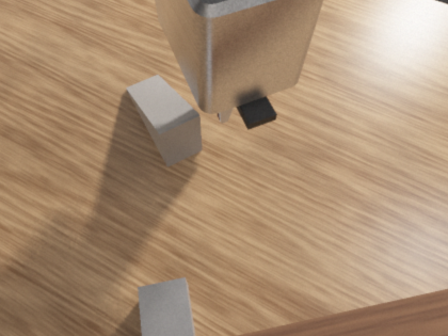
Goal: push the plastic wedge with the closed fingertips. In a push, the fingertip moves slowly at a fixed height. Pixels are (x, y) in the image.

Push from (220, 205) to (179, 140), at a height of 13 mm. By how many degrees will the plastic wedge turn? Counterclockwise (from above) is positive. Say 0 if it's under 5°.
0
